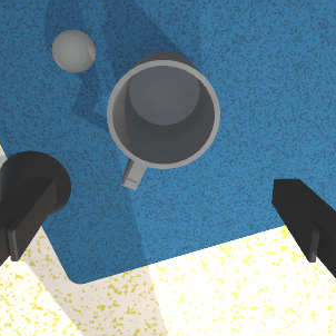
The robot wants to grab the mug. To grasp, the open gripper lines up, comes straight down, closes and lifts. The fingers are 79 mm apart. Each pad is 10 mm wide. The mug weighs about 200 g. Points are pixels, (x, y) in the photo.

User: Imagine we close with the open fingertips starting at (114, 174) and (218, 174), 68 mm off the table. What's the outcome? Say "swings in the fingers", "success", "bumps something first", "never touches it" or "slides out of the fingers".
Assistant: success
